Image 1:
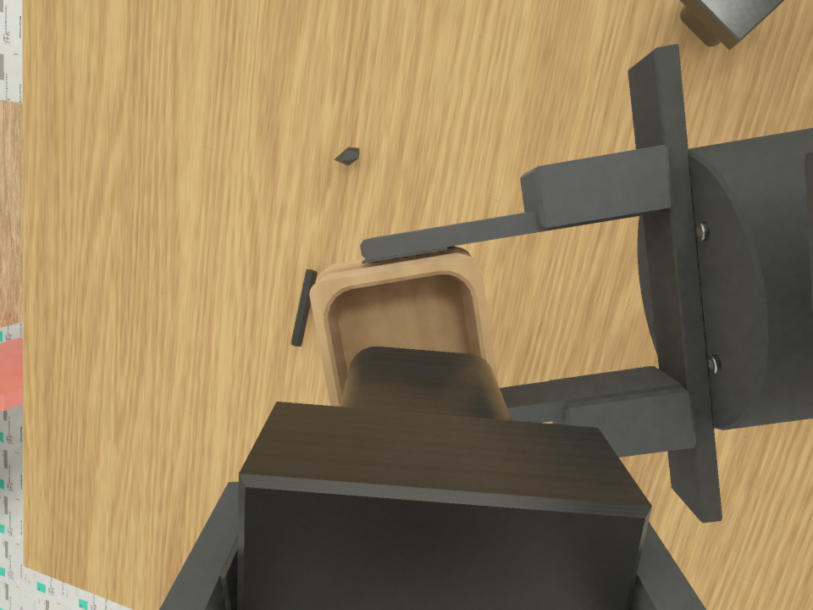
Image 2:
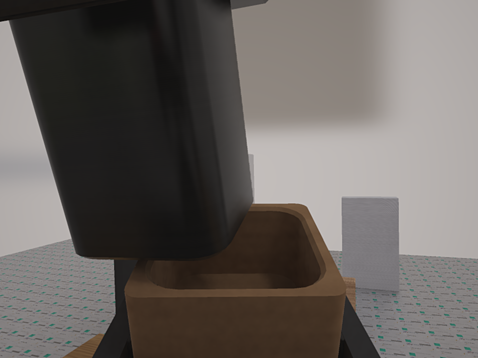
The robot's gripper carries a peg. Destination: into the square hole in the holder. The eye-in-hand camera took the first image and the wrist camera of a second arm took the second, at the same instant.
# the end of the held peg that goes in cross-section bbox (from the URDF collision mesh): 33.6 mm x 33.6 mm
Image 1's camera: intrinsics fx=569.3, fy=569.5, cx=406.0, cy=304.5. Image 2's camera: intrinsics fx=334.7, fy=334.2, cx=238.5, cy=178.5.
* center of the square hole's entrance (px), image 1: [407, 353]
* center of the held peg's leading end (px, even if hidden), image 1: [417, 414]
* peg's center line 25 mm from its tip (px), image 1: [419, 472]
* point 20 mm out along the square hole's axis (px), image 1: [411, 375]
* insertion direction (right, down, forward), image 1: [-0.03, -0.13, 0.99]
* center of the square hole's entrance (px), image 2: [235, 238]
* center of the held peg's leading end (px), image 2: [174, 225]
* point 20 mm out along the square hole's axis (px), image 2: [235, 157]
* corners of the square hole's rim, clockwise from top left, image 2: [173, 208], [296, 207], [329, 285], [141, 286]
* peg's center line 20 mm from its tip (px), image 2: [158, 140]
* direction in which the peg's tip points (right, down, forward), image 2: [0.12, 0.95, 0.28]
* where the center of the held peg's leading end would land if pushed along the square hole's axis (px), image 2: [175, 238]
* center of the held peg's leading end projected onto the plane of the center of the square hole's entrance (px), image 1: [416, 410]
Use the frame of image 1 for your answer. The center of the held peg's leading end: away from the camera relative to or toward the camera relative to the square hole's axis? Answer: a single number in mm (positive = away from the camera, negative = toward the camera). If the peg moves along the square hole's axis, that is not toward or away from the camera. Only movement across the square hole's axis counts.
14
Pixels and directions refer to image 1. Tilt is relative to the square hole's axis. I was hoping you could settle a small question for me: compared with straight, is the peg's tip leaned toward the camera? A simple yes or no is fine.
Yes
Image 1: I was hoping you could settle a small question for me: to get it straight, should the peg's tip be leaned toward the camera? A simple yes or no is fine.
No
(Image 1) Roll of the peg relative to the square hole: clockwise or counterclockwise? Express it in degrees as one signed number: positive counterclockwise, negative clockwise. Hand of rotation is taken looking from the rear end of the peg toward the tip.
-14
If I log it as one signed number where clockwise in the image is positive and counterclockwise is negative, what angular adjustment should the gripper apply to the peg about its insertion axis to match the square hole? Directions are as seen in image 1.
-14°
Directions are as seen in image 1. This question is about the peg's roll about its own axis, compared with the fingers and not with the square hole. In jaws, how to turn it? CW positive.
-7°
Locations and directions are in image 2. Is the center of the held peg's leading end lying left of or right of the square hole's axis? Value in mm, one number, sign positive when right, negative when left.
-14
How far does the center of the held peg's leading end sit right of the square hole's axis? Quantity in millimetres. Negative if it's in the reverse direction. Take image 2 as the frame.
-14
